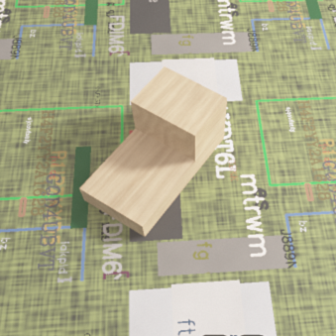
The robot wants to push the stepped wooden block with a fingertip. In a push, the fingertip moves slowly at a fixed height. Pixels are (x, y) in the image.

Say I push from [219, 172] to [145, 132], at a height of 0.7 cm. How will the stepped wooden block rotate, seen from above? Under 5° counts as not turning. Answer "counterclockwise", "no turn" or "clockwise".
counterclockwise
